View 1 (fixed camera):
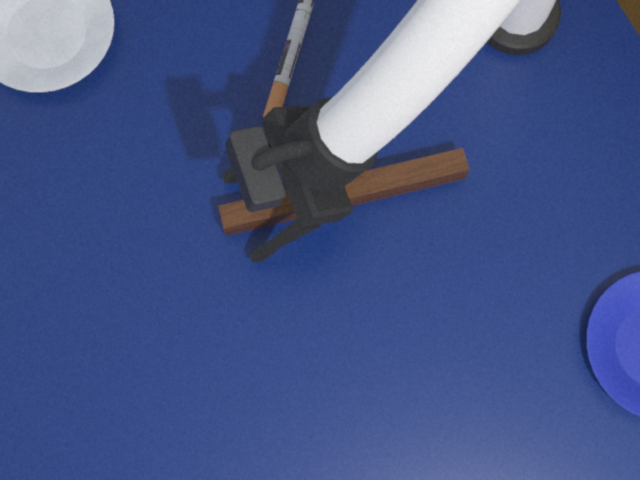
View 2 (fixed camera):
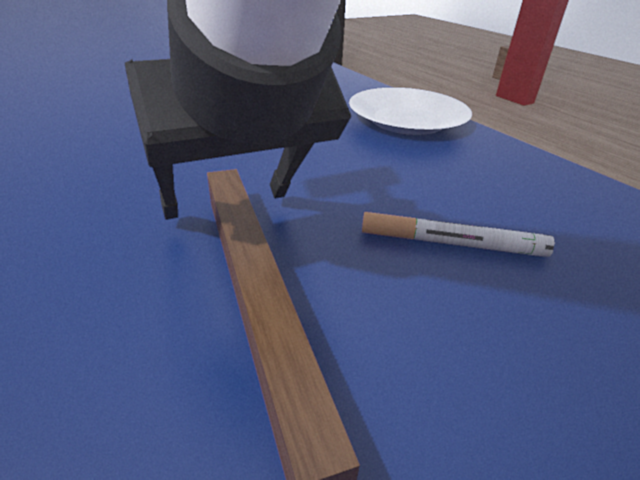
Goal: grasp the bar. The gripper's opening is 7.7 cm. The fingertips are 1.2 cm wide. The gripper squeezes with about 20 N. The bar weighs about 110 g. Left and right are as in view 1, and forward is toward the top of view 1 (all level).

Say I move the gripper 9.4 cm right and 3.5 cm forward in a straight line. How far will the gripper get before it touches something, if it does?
All the way
